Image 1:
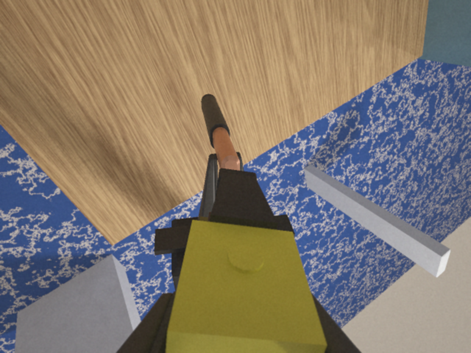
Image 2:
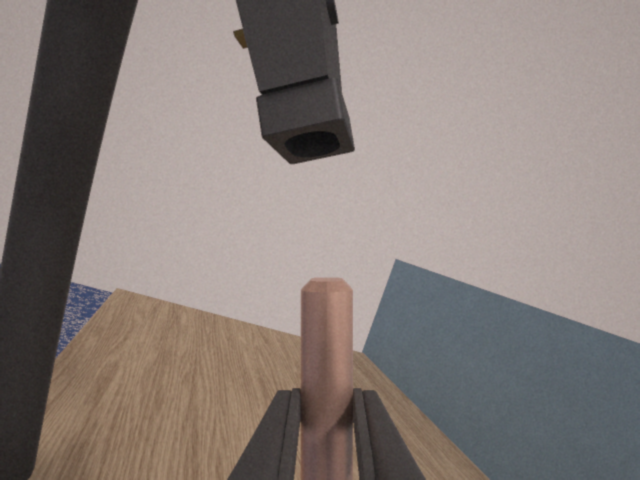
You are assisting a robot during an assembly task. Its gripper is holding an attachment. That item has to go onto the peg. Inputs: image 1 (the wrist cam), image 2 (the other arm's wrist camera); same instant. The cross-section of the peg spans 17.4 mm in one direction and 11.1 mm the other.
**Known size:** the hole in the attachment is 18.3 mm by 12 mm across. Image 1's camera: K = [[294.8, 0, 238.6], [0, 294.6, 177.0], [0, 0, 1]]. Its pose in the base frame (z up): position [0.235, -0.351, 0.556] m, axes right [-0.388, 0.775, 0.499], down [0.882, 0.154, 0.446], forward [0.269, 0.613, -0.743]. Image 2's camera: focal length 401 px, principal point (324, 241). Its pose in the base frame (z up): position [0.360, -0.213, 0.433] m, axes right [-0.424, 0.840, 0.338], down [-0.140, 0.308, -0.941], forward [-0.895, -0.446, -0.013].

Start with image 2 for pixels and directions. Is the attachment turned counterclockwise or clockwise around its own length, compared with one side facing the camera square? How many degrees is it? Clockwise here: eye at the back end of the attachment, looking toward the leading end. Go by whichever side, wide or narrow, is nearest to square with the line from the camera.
Clockwise, 9°
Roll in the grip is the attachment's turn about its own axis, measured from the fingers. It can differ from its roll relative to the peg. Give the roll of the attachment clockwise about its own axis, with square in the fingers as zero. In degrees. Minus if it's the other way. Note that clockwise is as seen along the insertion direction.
9
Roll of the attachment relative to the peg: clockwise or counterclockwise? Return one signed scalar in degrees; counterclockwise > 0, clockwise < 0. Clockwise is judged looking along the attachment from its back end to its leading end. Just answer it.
-9
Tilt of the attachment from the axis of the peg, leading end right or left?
Right
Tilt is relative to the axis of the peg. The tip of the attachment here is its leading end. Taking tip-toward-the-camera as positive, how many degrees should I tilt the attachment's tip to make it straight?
-4 degrees
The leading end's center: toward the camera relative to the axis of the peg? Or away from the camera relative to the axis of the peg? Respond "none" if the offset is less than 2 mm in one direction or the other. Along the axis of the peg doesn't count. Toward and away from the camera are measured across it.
Away
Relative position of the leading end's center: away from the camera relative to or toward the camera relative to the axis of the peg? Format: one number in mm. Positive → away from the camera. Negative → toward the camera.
3.9
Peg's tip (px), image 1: (231, 170)
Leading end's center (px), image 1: (234, 192)
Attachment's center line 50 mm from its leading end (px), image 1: (234, 263)
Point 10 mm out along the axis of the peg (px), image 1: (234, 178)
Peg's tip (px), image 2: (326, 279)
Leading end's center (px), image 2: (313, 145)
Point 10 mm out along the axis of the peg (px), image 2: (326, 234)
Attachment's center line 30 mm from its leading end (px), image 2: (293, 24)
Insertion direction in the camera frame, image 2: [0.00, 1.00, -0.03]
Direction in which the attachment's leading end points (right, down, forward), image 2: [0.16, 0.98, -0.08]
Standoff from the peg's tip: 30.8 mm
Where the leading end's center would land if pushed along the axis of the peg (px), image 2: (313, 278)
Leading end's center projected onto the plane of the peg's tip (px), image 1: (225, 164)
